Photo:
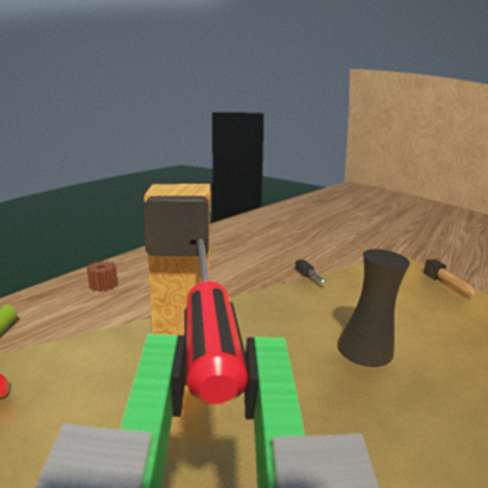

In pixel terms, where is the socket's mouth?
[193, 242]

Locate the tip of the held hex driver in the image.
[200, 241]

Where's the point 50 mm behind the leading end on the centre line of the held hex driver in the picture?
[205, 276]

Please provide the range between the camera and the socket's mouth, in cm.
20.8 cm

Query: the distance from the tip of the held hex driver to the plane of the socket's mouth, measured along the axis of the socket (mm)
1.8 mm

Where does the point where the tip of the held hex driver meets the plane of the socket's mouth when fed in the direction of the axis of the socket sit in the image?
[200, 240]

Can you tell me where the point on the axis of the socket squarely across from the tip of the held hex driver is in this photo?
[193, 243]

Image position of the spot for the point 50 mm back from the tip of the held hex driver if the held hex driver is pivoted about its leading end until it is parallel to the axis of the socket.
[198, 281]

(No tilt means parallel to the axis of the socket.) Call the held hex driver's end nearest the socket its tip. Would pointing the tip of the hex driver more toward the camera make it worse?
No

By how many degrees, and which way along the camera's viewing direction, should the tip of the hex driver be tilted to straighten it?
2.8° toward the camera

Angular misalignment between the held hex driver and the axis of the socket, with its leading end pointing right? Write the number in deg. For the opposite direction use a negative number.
-3.1

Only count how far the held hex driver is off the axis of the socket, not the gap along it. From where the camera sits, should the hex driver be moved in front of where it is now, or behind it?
behind

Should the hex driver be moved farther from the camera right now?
Yes

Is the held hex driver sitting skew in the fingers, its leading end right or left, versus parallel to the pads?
left

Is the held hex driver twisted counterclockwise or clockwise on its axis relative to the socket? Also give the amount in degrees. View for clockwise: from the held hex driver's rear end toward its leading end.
Unclear from this view: somewhere between 27.0 deg clockwise and 17.0 deg counterclockwise. A closer look or another angle would help.
